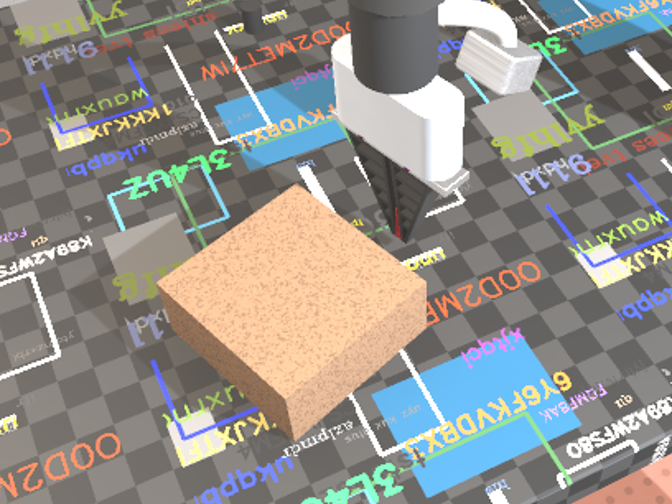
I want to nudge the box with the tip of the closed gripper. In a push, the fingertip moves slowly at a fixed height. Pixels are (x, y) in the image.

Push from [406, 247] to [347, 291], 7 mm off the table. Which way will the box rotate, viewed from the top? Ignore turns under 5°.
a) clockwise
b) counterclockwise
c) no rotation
c
